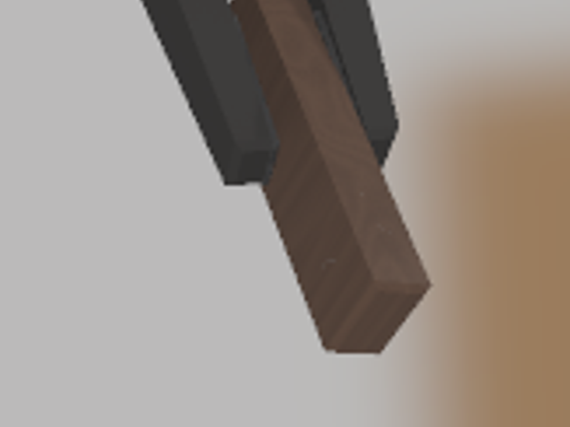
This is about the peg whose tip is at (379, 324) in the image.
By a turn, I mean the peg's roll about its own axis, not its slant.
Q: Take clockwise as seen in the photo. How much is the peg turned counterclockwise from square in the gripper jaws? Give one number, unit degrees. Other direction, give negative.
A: -16

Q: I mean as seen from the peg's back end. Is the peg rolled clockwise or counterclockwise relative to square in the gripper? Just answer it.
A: Counterclockwise
